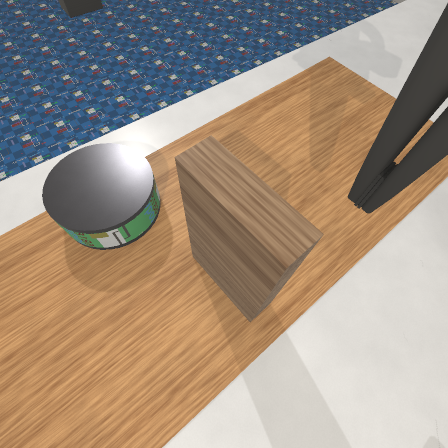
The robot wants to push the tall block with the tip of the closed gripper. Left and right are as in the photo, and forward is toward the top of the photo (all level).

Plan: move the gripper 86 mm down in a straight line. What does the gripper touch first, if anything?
Nothing
